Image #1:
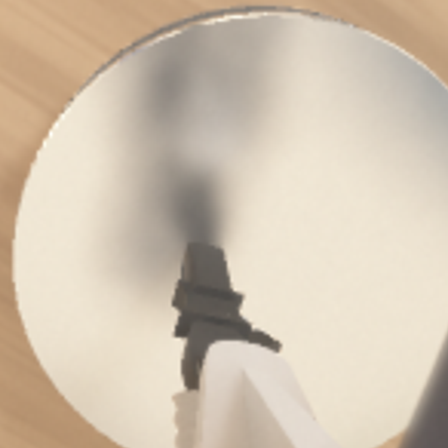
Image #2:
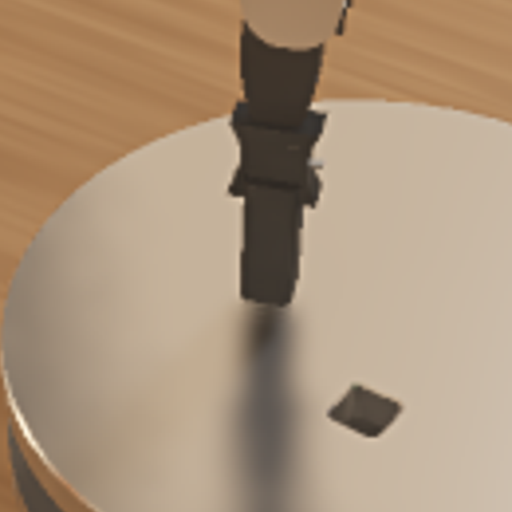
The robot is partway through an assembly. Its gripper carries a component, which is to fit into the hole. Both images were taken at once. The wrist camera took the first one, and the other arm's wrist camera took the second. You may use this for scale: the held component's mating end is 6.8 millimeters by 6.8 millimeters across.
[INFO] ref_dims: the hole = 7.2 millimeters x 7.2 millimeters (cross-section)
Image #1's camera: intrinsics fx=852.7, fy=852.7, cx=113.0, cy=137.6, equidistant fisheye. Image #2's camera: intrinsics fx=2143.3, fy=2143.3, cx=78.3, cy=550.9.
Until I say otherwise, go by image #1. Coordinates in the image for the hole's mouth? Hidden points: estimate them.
(258, 350)
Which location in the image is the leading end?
(202, 261)
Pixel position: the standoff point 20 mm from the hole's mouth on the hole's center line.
(269, 405)
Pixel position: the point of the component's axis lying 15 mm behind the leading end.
(207, 296)
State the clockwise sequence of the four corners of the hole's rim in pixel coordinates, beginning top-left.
(254, 327), (284, 346), (261, 373), (231, 355)
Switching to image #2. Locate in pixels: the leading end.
(269, 287)
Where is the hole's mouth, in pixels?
(365, 410)
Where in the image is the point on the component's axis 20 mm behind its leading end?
(276, 164)
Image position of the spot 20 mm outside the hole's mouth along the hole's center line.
(375, 286)
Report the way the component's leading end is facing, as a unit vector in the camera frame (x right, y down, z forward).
[0.03, 0.65, 0.76]
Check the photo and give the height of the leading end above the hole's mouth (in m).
0.0030
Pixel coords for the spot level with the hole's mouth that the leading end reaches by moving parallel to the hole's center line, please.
(268, 304)
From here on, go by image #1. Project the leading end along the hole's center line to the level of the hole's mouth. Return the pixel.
(201, 255)
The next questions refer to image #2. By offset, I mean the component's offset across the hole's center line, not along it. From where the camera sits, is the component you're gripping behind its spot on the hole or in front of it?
Behind
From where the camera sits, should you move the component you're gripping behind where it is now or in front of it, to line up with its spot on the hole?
In front
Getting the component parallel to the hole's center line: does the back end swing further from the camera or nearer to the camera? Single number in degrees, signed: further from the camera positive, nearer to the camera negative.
1
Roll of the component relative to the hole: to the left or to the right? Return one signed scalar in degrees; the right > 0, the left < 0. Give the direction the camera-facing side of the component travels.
22
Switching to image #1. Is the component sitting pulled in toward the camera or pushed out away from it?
Pulled in toward the camera, 21.2 mm.
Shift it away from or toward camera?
Away
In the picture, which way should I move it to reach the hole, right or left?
right
